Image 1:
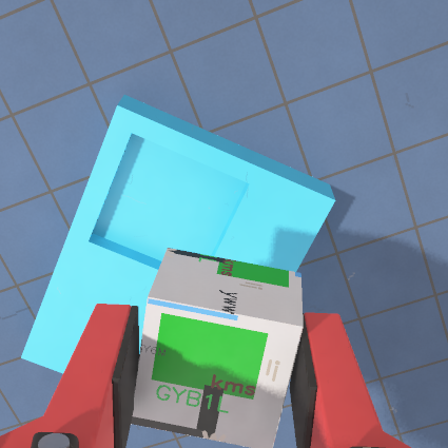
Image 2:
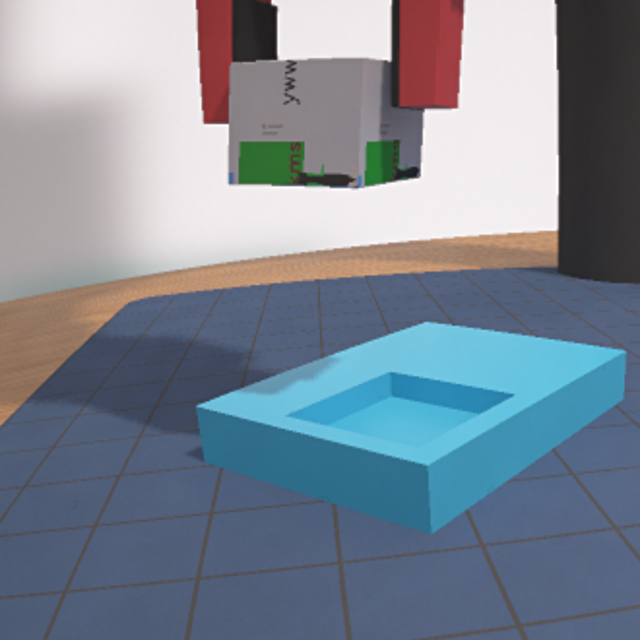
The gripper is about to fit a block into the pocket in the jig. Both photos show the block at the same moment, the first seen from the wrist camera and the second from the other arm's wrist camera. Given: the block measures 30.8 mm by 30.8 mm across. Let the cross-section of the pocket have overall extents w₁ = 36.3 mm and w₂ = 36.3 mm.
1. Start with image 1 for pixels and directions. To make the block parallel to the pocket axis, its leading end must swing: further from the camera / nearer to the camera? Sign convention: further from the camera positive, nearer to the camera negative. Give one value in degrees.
-1
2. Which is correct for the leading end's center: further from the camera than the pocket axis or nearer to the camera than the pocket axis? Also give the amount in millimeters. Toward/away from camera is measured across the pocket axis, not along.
Further, 5.1 mm
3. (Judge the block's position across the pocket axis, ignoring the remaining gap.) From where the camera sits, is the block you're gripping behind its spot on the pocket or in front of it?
Behind
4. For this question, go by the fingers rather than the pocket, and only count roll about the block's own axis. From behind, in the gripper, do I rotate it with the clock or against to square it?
against
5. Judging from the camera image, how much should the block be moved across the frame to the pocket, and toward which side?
17.9 mm toward the left
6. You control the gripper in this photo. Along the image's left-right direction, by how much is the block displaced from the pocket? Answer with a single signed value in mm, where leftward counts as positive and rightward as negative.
-17.9 mm
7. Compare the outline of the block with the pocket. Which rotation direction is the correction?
Clockwise
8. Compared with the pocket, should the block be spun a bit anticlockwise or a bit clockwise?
clockwise
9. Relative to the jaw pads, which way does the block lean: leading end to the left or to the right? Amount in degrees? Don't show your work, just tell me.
Right, 4°
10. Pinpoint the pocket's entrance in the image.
(167, 213)
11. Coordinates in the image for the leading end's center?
(222, 318)
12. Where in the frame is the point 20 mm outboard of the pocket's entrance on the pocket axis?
(160, 240)
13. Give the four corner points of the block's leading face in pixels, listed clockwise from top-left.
(167, 247), (301, 272), (274, 385), (150, 360)
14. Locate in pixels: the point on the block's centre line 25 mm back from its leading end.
(212, 376)
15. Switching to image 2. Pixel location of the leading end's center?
(327, 179)
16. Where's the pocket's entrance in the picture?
(402, 404)
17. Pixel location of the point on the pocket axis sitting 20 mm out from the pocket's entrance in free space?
(398, 314)
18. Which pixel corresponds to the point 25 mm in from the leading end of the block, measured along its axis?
(332, 65)
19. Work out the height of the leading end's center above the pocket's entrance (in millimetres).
48.4 mm
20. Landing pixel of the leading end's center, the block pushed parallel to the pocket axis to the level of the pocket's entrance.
(339, 391)
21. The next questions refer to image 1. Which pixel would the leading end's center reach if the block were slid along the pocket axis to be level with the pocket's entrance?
(225, 237)
